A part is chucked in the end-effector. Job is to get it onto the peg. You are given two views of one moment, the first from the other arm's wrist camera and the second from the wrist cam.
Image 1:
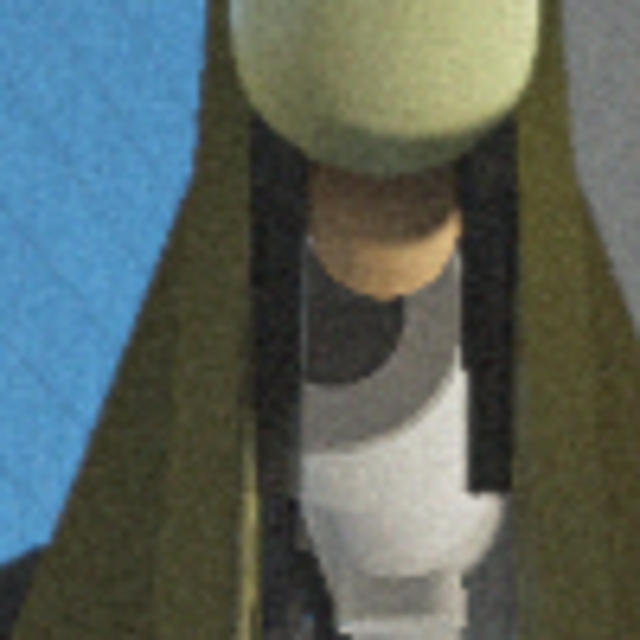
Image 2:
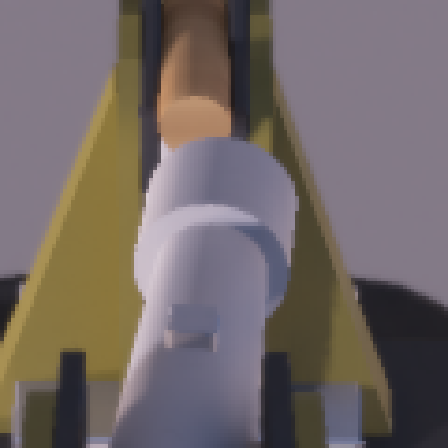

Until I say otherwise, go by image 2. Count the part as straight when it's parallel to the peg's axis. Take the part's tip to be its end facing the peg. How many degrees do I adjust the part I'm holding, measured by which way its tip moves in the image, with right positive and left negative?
-5.5°

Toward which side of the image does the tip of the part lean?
Right

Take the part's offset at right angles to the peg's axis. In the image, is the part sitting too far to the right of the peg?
Yes

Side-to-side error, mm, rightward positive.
2.3 mm

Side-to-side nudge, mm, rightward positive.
-2.3 mm

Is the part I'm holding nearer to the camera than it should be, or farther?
It's farther than it should be.

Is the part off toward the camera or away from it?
away

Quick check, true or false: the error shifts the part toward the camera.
False
